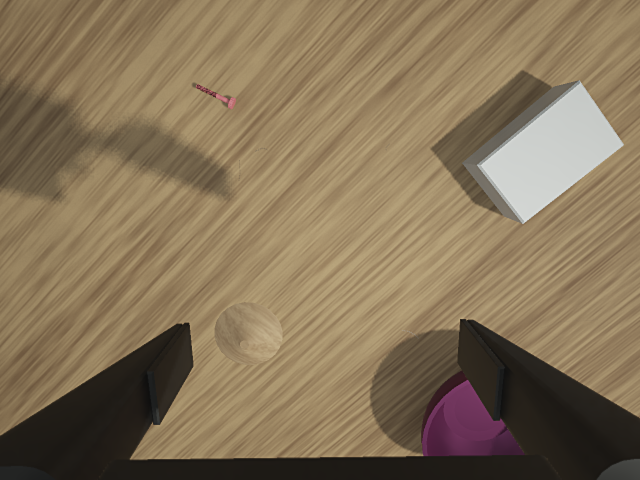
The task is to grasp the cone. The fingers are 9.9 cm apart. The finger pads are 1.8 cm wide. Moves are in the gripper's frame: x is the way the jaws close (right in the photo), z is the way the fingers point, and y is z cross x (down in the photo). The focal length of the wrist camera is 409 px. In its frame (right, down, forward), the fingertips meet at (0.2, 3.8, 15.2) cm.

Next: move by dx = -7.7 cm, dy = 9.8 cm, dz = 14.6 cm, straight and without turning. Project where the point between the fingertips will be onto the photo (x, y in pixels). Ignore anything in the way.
(225, 371)

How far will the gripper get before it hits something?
About 18.0 cm

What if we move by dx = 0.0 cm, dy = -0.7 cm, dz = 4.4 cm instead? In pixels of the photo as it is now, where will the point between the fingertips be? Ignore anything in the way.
(323, 284)

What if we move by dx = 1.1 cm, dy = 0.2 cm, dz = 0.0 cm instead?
(353, 347)

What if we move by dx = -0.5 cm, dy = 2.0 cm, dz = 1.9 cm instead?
(312, 365)

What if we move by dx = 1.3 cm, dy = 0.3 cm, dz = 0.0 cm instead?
(359, 349)
